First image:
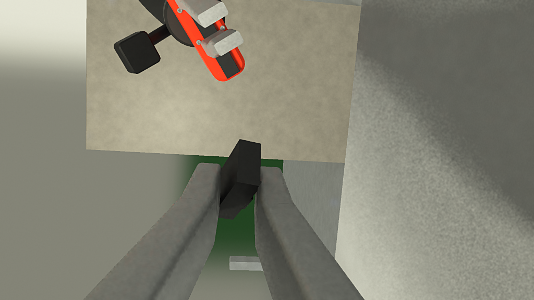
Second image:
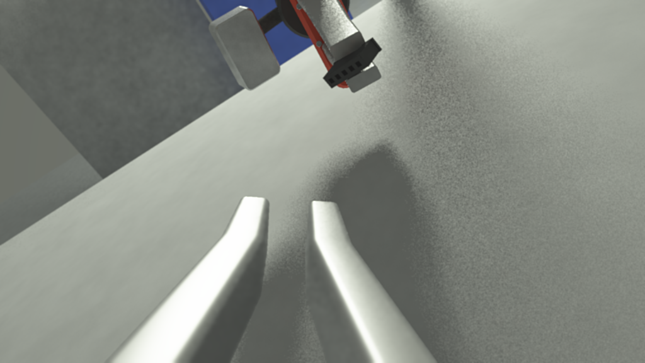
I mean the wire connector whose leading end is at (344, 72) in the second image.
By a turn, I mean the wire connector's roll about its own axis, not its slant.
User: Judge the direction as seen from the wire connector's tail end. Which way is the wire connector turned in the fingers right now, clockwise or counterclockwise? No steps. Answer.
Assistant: Clockwise

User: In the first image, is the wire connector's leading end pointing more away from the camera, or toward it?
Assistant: Away
